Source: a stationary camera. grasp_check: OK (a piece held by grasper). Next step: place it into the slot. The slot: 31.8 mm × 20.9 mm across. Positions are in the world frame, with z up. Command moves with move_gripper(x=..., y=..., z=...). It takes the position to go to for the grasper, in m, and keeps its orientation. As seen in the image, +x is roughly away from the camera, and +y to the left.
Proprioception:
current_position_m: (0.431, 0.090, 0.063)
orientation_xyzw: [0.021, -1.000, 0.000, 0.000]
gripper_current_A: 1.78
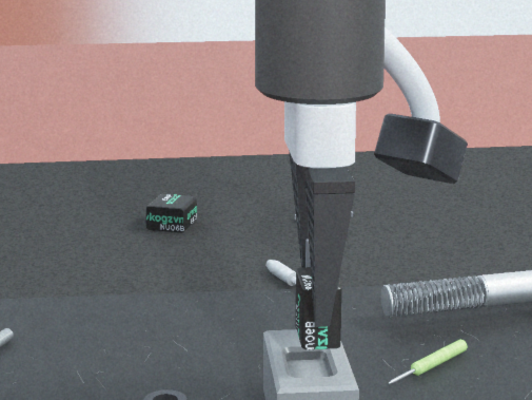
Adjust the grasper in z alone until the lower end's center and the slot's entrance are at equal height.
move_gripper(x=0.431, y=0.090, z=0.049)
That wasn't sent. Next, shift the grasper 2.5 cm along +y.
move_gripper(x=0.431, y=0.115, z=0.063)
